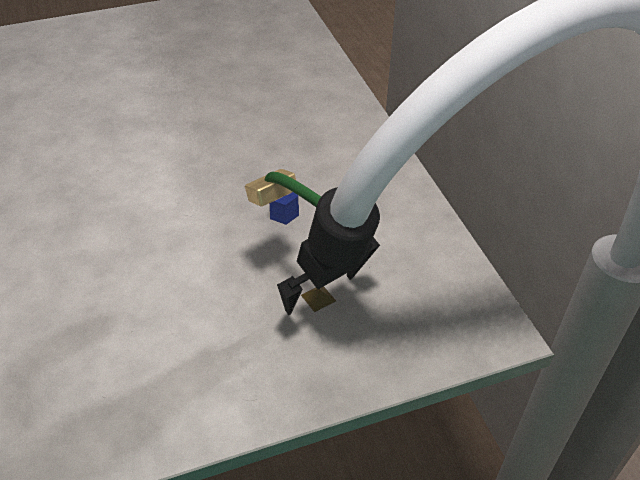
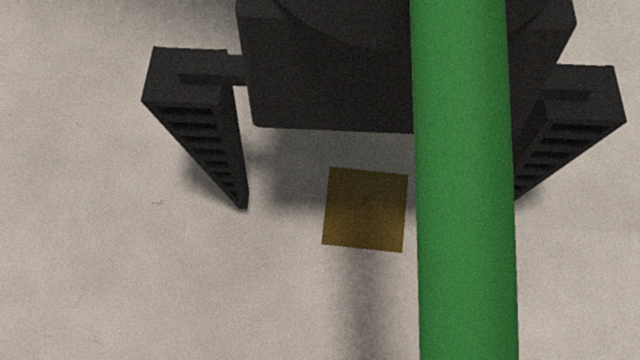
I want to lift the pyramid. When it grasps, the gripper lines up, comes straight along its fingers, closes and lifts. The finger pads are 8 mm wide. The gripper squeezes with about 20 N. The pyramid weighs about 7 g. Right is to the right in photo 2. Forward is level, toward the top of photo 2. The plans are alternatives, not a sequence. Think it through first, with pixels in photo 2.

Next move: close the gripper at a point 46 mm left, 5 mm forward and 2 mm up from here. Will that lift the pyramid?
Open fingertips: [140, 187] and [370, 197]
Their height above the table: 9 mm
Way in: a finger hits the pyramid at [371, 195].
Answer: No

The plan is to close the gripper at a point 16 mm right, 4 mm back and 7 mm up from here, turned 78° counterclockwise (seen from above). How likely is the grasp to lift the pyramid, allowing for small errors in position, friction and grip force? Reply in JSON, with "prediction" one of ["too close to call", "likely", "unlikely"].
Open fingertips: [373, 330] and [427, 105]
Their height above the table: 13 mm
Way in: clear.
Between the pads: nothing. They close 3 mm to the side of it.
Answer: {"prediction": "unlikely"}
